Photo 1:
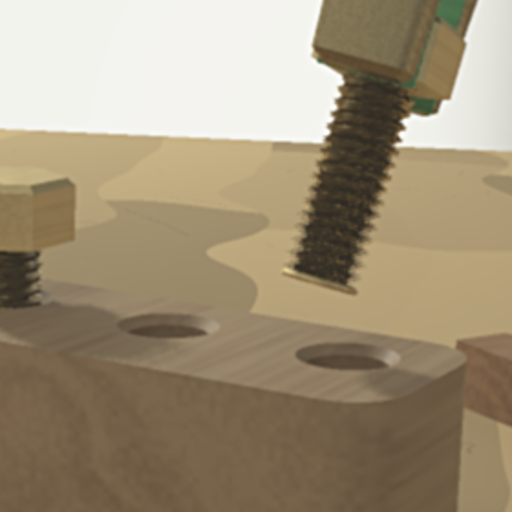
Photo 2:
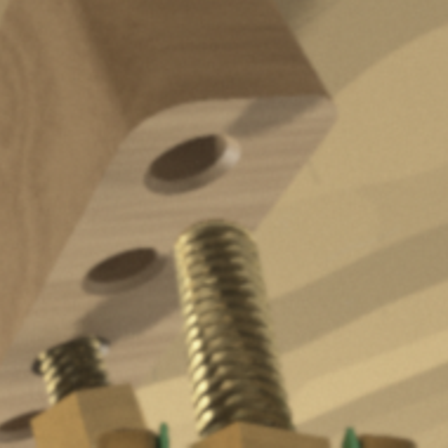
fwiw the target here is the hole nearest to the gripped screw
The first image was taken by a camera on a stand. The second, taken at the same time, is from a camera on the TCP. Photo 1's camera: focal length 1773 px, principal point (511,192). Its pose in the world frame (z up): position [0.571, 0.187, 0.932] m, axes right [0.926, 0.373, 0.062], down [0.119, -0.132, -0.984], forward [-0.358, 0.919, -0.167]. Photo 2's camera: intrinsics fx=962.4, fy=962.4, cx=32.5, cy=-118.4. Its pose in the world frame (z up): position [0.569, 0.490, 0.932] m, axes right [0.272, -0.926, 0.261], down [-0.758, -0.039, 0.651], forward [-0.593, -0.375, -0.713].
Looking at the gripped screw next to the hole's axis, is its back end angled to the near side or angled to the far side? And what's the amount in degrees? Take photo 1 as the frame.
14° to the far side
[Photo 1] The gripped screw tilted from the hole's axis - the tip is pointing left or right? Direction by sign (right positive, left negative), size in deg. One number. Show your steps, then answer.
Tip at (318,285)
30 mm back along its center line: (377,89)
If it were straight, that would be at (327,79)
The difference has a component of 50.3 px right
At about 6.94 px/mm, that's 50.3 / 6.94 = 7.2 mm
Its back end leans asin(7.2 / 30) = 14° that way, so its tip points left
So: -14
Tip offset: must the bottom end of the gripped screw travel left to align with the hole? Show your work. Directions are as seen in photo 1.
Tip at (318,285), hole at (347,356)
Gap along the axis ≈ 10.2 mm
Pushed straight in, it lands at (315,353)
Its miss has a component of 32.4 px left
Scale that way ≈ 6.88 px/mm
Offset = 32.4 / 6.88 = 4.7 mm
So: No
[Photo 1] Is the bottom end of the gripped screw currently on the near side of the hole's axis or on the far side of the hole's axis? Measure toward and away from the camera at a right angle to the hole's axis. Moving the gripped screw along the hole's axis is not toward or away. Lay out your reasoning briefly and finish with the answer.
Photo 1: tip at (318,285), hole at (347,356)
Photo 2: tip at (214,244), hole at (192,165)
Let g be the gap along the axis, d the offset away from photo 1's camera, and s the offset to the right in photo 1
s ≈ -4.7 mm
In photo 1 it looks 10.1 mm out along the axis: 0.97 g + 0.26 d = 10.1
In photo 2 it looks -1.6 mm across the axis (right is positive): -0.99 d + 0.14 s = -1.6
Solving: g = 10.2 mm, d = 1.0 mm
So: Far side
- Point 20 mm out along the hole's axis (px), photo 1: (354,221)
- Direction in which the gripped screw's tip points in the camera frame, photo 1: [-0.28, 0.96, -0.10]
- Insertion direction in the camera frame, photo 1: [-0.06, 0.98, 0.17]
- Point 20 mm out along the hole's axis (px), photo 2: (249,294)
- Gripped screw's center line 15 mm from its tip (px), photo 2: (230,340)
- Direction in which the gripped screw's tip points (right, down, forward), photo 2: [0.02, -0.52, 0.85]
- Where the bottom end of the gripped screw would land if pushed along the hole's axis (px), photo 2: (188,182)
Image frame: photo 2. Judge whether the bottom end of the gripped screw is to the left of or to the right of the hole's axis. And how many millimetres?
1.6 mm left
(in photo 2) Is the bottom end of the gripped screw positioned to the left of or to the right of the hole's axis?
Left
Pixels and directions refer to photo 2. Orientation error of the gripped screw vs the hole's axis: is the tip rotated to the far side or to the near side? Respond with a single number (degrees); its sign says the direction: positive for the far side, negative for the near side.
16
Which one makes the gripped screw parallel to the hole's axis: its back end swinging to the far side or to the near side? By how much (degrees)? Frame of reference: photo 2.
16° to the far side
